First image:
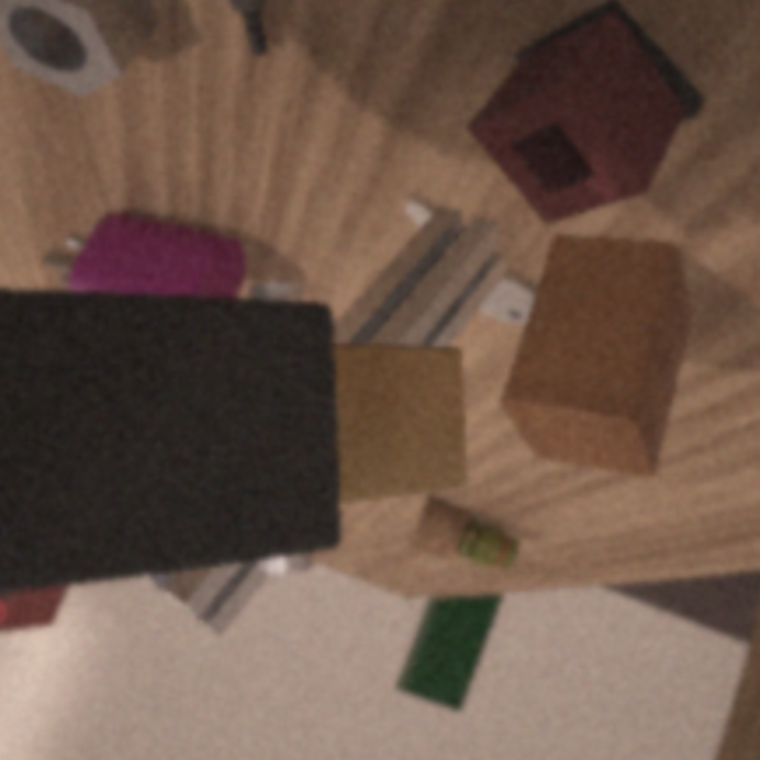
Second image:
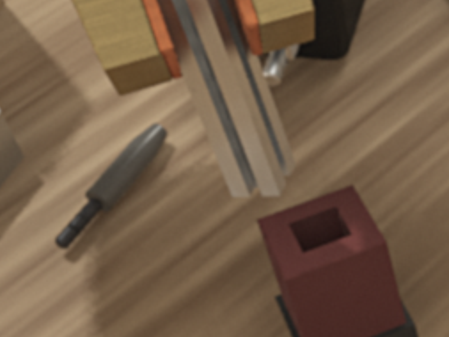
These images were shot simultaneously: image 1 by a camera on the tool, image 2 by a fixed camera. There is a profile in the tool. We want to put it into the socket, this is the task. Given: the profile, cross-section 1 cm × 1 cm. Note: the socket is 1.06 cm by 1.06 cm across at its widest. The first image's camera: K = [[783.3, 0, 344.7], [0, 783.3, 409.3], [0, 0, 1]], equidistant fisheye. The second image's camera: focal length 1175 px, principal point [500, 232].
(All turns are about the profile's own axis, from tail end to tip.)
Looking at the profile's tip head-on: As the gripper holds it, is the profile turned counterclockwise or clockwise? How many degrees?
31° counterclockwise
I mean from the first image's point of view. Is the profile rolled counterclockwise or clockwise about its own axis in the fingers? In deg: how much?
31° clockwise
